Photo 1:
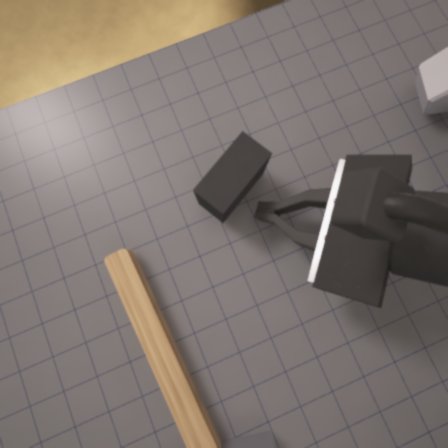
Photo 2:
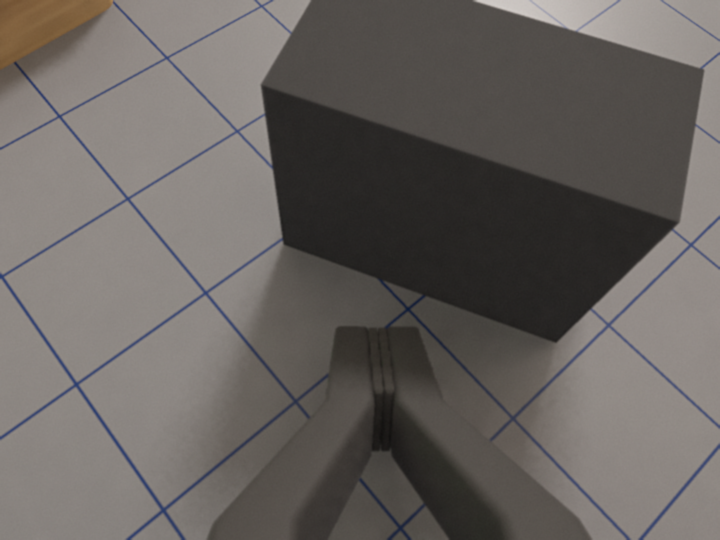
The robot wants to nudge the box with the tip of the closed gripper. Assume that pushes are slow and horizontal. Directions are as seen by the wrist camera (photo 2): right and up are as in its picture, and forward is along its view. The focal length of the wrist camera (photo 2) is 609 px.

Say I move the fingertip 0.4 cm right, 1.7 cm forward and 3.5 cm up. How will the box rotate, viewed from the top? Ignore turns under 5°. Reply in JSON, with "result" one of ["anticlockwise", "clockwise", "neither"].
{"result": "clockwise"}

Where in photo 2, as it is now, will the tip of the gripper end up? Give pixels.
(391, 207)

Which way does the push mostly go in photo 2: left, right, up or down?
up

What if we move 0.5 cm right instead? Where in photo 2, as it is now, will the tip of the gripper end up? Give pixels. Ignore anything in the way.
(397, 355)

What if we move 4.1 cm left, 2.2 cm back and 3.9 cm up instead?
(157, 161)
